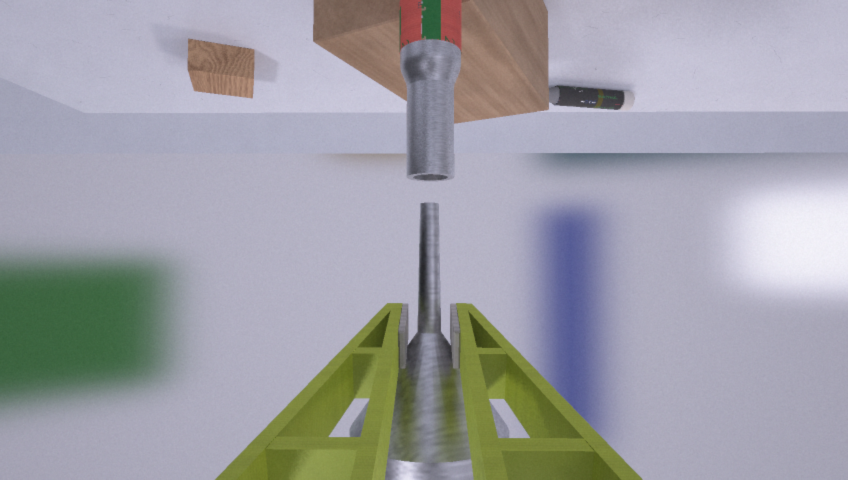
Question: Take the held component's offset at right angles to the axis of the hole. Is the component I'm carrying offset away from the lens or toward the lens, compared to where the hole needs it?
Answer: It's offset toward the lens.
